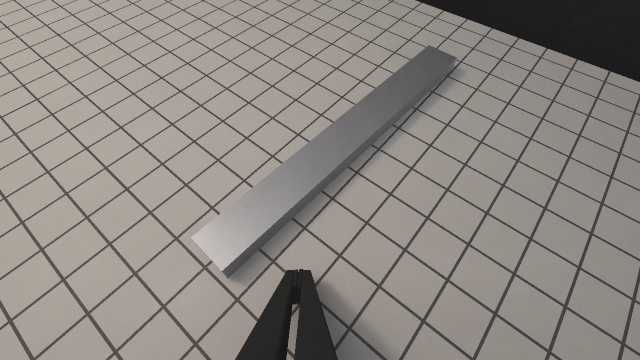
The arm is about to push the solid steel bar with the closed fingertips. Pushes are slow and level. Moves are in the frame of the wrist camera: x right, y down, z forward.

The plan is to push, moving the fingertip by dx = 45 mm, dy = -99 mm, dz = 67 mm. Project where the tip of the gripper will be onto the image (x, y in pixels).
(364, 118)

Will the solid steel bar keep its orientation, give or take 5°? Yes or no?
Yes
